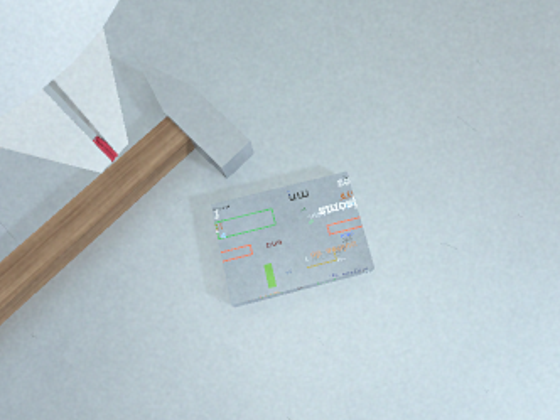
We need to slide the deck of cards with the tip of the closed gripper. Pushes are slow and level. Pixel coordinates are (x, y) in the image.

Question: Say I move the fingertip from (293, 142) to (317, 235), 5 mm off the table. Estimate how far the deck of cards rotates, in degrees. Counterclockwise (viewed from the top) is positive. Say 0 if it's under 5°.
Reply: -28
